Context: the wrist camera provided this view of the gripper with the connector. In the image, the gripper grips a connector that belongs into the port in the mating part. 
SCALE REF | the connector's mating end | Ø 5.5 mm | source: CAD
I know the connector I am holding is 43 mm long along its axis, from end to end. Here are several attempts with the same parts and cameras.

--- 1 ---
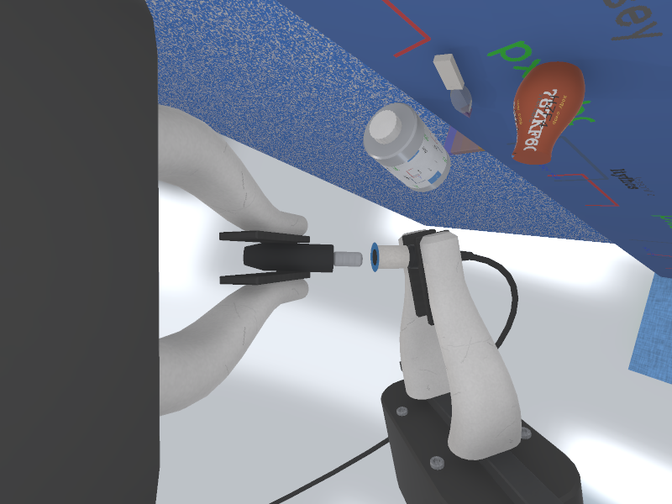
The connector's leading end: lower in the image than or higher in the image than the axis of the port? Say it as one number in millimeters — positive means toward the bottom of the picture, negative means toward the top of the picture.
0.8
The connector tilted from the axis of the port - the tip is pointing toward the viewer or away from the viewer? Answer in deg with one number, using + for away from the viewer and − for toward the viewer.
-5
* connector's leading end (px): (361, 259)
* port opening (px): (374, 257)

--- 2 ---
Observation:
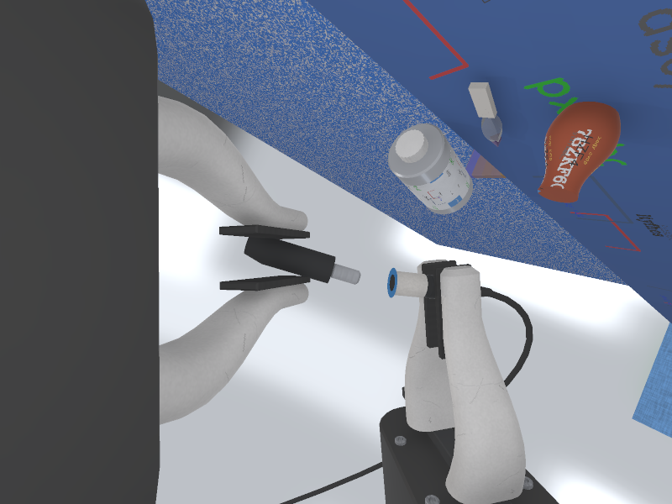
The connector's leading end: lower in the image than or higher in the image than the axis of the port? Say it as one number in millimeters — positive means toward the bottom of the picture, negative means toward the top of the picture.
-0.4
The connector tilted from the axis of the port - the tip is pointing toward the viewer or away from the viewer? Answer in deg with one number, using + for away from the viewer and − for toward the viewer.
-2
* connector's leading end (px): (359, 278)
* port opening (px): (392, 282)

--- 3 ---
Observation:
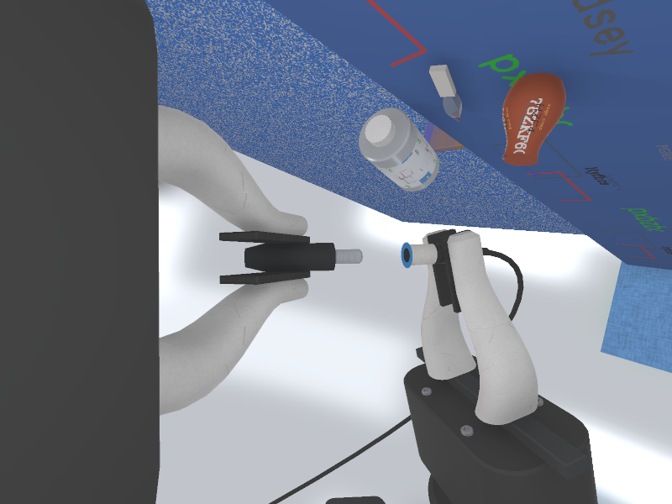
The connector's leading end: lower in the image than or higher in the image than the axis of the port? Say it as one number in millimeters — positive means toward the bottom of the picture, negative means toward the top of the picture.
-0.4
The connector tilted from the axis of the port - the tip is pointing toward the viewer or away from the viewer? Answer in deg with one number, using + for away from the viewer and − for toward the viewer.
-3
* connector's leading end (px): (361, 256)
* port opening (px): (406, 255)

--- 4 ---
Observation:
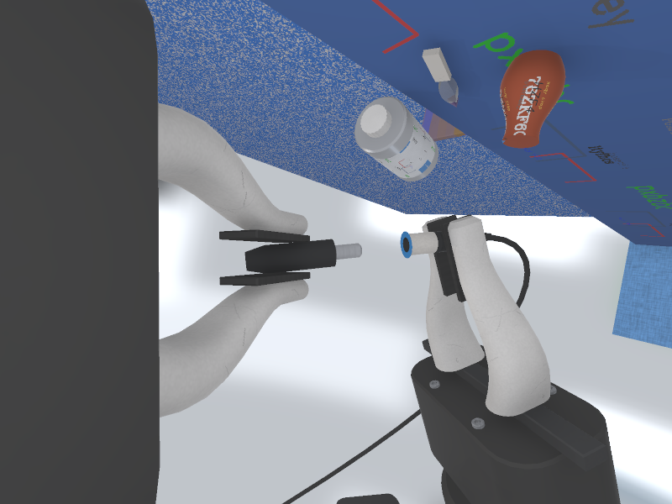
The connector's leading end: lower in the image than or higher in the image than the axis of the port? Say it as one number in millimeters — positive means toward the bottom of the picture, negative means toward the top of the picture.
0.2
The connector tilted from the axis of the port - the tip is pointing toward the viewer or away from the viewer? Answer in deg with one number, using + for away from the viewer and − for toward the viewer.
0
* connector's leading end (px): (360, 250)
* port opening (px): (406, 244)

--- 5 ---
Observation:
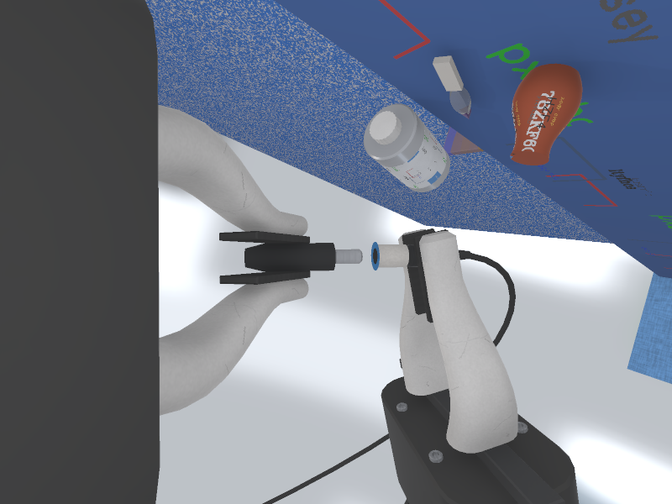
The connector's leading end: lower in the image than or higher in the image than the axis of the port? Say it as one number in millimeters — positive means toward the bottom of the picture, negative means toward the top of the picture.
0.0
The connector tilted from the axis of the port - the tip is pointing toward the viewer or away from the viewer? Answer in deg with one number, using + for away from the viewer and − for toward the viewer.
0
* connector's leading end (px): (361, 256)
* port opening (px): (375, 256)

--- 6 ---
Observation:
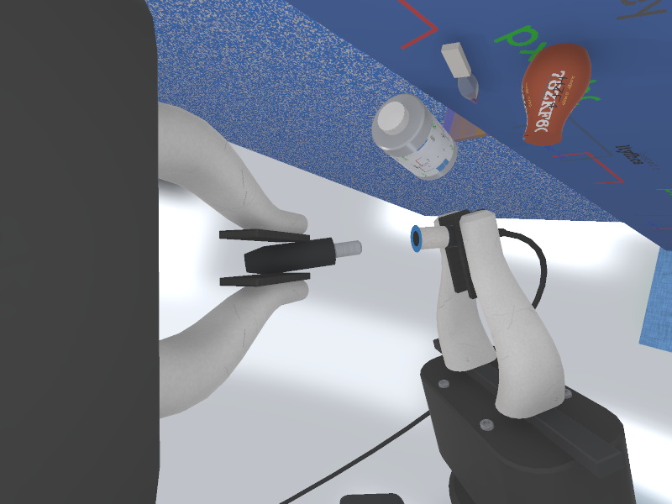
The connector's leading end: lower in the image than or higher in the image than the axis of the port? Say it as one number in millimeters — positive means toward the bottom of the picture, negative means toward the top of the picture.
1.7
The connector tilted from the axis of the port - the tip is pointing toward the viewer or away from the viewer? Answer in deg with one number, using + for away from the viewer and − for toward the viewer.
0
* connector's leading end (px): (360, 247)
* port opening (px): (416, 238)

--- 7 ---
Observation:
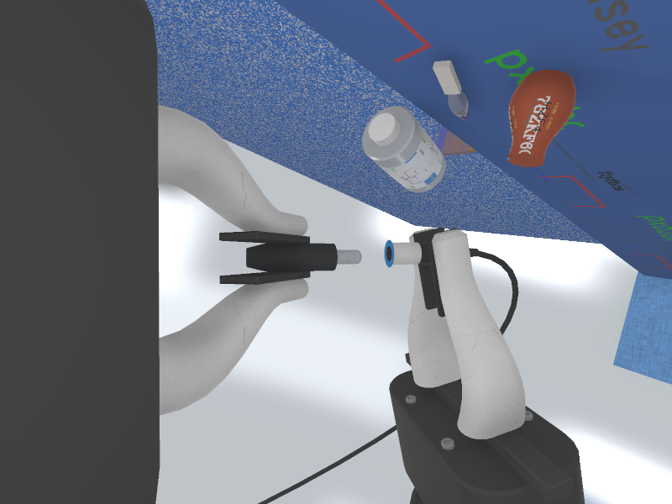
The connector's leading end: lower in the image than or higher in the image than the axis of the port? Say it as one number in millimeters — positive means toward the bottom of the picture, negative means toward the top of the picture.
1.1
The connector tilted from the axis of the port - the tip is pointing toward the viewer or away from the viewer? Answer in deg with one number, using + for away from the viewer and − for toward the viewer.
7
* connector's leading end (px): (359, 256)
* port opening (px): (389, 253)
